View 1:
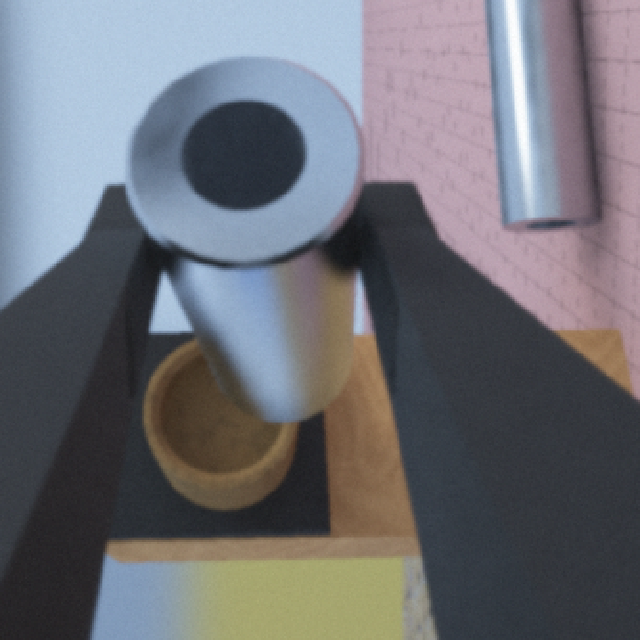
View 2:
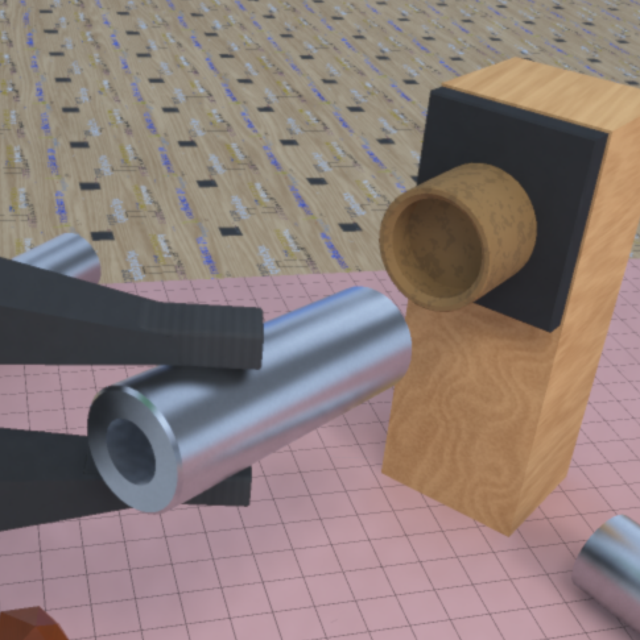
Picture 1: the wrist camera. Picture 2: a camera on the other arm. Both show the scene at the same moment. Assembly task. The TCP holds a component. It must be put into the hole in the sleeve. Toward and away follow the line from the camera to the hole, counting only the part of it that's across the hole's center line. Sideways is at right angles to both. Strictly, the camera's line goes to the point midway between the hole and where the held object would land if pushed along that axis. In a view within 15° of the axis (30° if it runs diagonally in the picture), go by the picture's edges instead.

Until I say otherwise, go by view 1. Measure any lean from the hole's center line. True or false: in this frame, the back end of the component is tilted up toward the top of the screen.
False
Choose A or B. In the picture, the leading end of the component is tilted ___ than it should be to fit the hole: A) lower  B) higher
B
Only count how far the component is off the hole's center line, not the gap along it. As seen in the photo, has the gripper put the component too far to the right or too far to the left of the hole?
It has put it too far to the right.
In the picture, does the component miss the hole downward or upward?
It misses upward in the picture.
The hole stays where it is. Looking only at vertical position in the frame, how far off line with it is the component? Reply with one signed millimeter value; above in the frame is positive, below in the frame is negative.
+2.9 mm
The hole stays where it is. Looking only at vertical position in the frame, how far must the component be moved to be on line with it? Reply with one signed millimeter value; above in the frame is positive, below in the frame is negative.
-2.9 mm
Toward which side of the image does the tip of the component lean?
Right
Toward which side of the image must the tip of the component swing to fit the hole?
Left
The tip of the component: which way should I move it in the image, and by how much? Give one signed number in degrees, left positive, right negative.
4.1°
